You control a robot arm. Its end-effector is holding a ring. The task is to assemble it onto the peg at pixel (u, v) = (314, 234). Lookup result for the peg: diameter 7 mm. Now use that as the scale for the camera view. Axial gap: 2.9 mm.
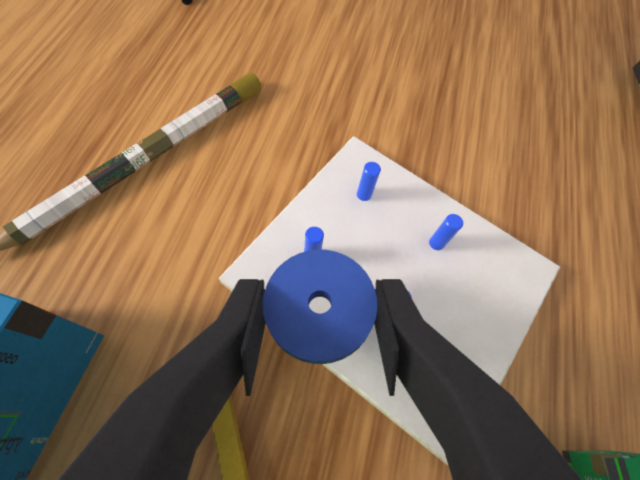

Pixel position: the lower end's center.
(320, 307)
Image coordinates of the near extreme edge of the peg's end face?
(313, 241)
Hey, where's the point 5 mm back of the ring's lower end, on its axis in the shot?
(320, 303)
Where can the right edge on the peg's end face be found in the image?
(322, 235)
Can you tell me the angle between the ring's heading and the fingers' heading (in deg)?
50°
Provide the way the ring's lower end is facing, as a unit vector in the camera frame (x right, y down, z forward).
[0.00, 0.43, 0.90]
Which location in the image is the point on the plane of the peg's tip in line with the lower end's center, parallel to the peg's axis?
(319, 310)
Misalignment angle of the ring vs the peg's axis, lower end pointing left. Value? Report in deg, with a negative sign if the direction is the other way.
-4
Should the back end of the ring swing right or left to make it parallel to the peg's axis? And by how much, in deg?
right, 4°
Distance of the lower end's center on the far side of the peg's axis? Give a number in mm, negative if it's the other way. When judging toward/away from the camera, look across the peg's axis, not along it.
-28
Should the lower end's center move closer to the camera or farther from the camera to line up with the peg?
farther
